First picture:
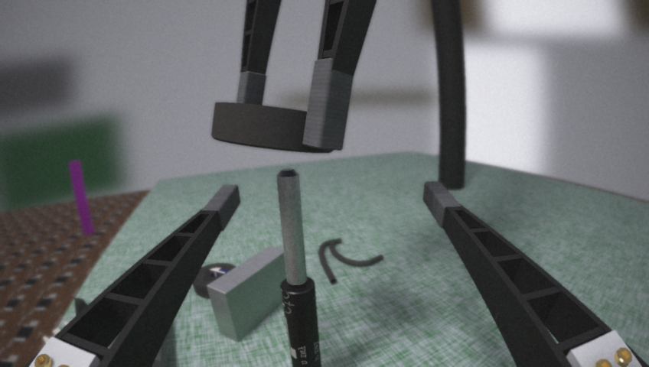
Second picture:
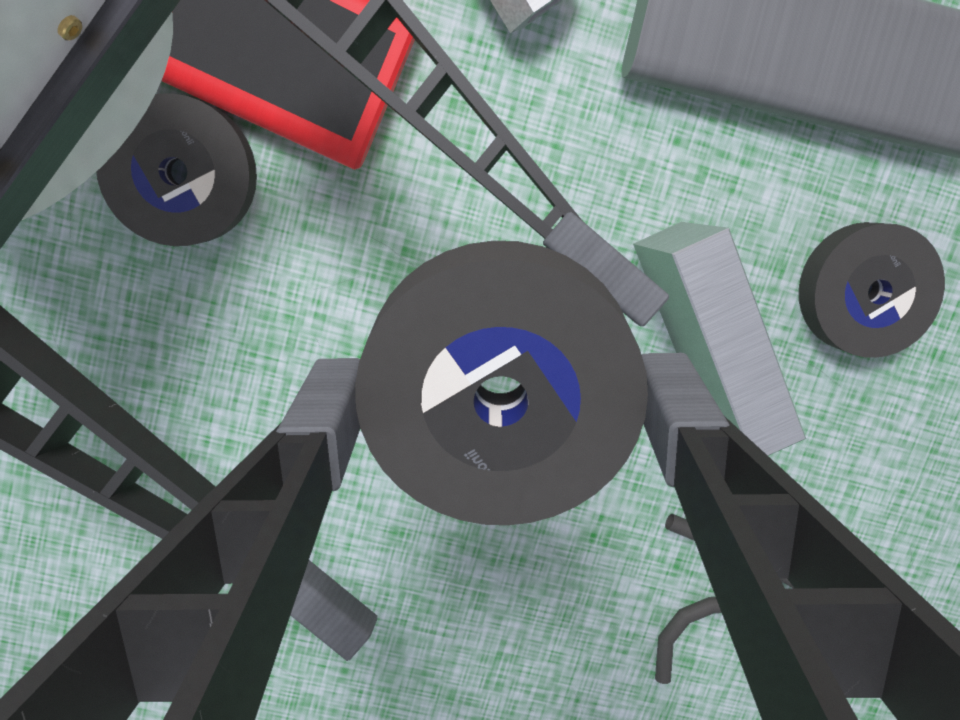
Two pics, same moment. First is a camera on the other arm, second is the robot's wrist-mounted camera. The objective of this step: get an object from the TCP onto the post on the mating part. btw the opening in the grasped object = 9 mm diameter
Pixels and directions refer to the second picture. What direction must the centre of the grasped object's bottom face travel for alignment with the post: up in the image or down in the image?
Down
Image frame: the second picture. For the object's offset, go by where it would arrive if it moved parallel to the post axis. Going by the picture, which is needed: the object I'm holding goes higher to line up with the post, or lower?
lower
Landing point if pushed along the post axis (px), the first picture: (274, 168)
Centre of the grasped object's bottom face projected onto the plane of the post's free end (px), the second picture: (495, 358)
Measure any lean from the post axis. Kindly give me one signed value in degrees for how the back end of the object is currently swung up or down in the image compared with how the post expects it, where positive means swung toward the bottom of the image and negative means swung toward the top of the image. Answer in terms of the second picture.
+9.9°
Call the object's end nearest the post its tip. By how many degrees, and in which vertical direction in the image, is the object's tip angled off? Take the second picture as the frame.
9.9° up
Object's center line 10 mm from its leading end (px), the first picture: (275, 118)
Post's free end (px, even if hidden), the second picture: (462, 370)
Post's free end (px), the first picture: (287, 169)
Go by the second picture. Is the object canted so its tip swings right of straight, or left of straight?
Right
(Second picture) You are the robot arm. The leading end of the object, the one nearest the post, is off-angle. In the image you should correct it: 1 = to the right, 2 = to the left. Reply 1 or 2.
2
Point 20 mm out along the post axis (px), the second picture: (469, 398)
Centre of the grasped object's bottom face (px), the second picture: (500, 370)
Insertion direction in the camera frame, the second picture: [-0.08, -0.21, 0.97]
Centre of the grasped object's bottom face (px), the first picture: (272, 143)
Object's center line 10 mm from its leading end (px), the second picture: (500, 393)
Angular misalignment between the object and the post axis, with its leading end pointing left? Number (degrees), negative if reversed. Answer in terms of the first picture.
11.2
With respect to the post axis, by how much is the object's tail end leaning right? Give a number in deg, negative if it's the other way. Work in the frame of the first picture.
11.2
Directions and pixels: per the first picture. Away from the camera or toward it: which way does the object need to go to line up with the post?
toward
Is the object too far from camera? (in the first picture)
Yes
